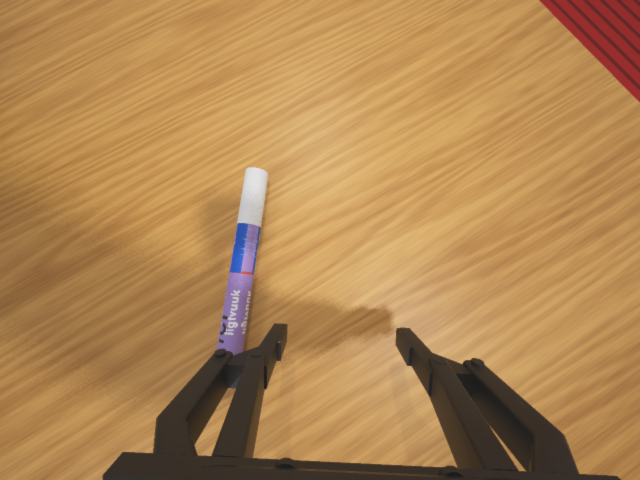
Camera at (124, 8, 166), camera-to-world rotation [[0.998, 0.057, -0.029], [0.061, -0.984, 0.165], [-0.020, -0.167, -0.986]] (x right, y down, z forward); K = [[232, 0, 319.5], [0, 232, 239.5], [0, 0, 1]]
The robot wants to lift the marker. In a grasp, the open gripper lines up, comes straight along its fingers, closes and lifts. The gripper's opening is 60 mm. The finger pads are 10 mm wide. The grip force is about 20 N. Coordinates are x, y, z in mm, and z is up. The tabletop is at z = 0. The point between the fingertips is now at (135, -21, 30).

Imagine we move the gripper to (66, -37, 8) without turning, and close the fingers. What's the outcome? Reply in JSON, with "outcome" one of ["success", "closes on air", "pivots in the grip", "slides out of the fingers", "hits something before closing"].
{"outcome": "success"}

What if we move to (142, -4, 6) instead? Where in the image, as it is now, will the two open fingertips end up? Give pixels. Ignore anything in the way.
(304, 297) and (394, 300)

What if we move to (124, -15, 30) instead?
(268, 318) and (375, 322)

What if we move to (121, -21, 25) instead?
(264, 328) and (367, 332)
